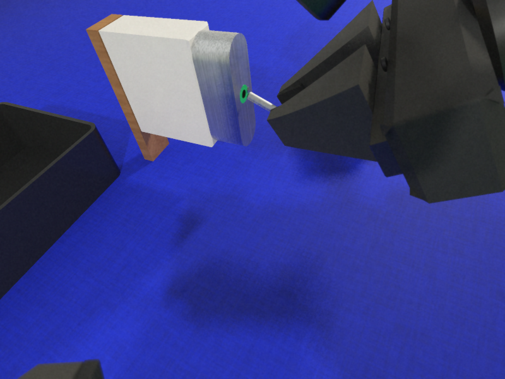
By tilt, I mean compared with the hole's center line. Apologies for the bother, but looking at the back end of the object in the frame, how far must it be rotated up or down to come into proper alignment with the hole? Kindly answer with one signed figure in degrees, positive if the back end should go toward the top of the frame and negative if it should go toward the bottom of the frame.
+19.6°

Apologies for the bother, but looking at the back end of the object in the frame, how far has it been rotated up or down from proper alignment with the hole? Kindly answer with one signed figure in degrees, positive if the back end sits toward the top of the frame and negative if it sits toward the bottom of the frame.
-19.6°
